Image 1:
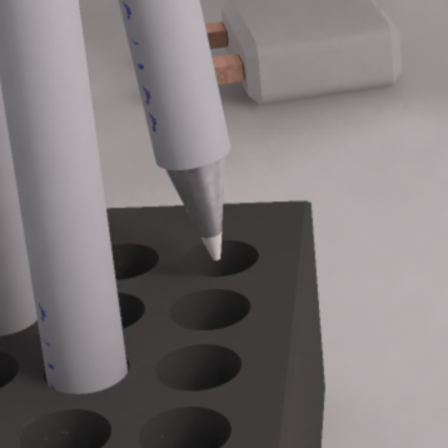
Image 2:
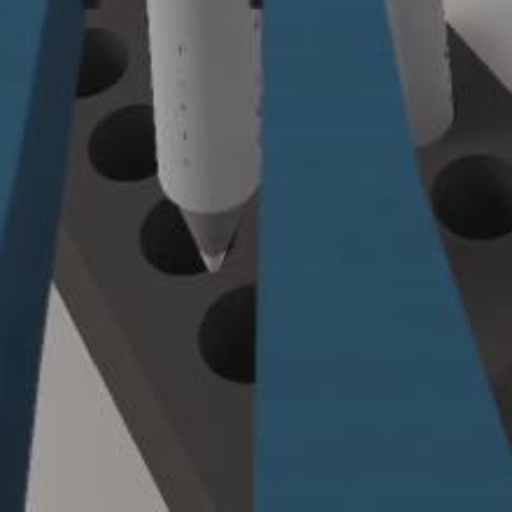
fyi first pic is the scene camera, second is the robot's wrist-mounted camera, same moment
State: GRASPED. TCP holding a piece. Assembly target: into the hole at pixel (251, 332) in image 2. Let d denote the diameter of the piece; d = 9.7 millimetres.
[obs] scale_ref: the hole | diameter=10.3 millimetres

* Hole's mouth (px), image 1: [220, 258]
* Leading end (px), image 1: [216, 258]
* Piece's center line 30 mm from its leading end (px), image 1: [168, 41]
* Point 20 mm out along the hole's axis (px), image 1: [206, 121]
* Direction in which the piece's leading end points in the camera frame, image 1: [0.20, 0.92, 0.34]
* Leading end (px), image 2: [214, 268]
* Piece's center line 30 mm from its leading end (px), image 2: [206, 55]
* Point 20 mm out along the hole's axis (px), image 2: [221, 202]
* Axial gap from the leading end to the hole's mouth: 0.0032 m
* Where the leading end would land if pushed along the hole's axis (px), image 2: [218, 287]
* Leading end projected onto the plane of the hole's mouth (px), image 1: [218, 280]
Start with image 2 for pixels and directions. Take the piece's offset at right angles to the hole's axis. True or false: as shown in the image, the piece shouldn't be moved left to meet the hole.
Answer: True
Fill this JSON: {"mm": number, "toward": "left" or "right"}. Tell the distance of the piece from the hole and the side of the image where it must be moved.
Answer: {"mm": 2.1, "toward": "right"}
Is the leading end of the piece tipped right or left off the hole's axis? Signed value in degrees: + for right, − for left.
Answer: -7
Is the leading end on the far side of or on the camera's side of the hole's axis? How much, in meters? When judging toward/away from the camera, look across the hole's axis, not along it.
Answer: Far side, 0.0057 m
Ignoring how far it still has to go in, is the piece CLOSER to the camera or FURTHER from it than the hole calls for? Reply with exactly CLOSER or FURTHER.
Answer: FURTHER
